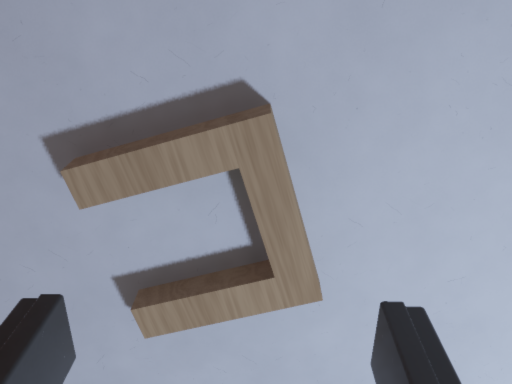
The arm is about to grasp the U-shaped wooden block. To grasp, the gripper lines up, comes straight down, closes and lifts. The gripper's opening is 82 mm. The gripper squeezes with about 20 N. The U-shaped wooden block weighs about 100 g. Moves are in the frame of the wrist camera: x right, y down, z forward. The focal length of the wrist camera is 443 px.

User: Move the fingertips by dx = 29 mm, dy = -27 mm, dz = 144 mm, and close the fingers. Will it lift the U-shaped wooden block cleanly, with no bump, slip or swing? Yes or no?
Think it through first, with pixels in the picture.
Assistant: Open fingertips: (220, 208) and (358, 211)
Their height above the table: 13 mm
Way in: clear.
The fingers overlap it by 9 mm from their tips.
Width at the pads: 30 mm
Once gripped, the pads press on it head-on.
Weight: about 100 g
Center of mass: (219, 226), 38 mm horizontally from the middle of where it's gripped
The pads can hold that.
Answer: Yes

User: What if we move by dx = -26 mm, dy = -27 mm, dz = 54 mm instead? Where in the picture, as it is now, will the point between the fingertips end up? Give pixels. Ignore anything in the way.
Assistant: (166, 218)

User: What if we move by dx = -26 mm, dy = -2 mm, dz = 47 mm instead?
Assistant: (162, 284)
